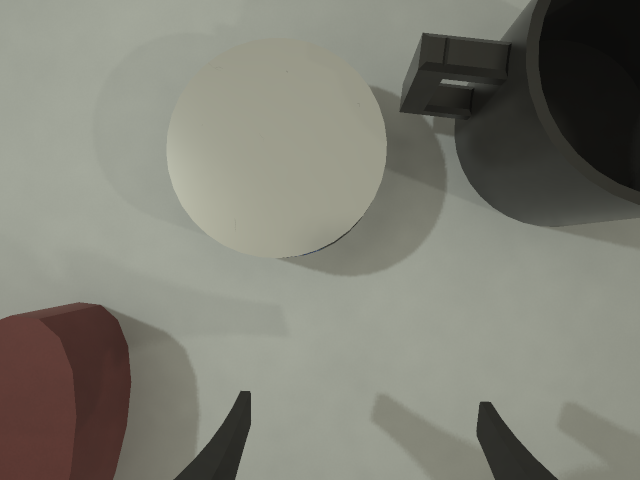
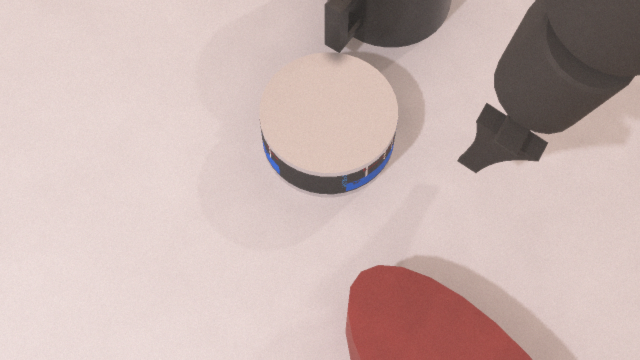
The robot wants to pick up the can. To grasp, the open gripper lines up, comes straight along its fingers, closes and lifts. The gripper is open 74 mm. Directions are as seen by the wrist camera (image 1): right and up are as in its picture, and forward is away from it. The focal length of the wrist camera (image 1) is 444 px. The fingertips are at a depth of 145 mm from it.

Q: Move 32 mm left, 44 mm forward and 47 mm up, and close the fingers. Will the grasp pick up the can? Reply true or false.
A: false

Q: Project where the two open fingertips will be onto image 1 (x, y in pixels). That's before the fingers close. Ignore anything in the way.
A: [191, 258] and [364, 264]

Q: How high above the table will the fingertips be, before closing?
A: 15 mm
